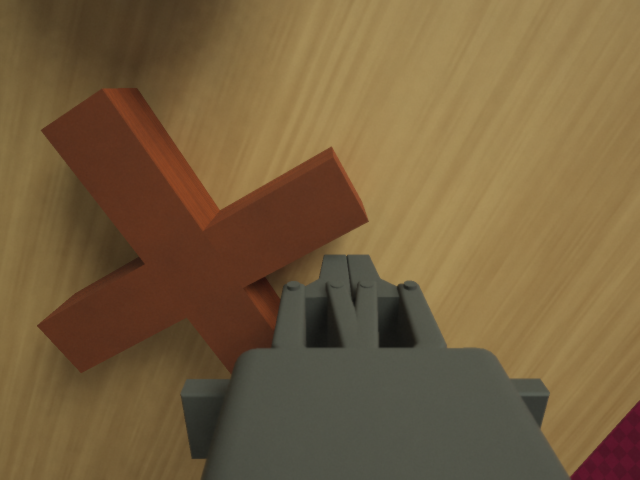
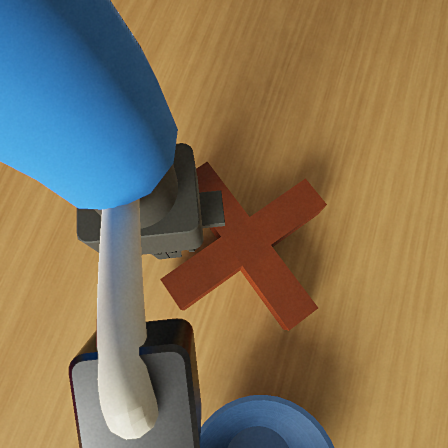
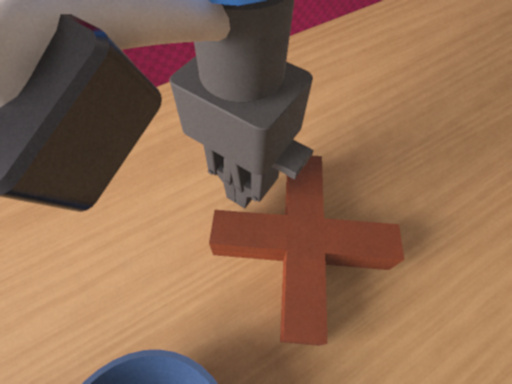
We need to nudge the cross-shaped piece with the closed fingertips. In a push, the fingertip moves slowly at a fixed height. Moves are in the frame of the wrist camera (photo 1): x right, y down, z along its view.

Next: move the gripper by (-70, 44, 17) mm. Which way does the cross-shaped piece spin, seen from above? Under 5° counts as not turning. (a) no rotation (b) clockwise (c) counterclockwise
b
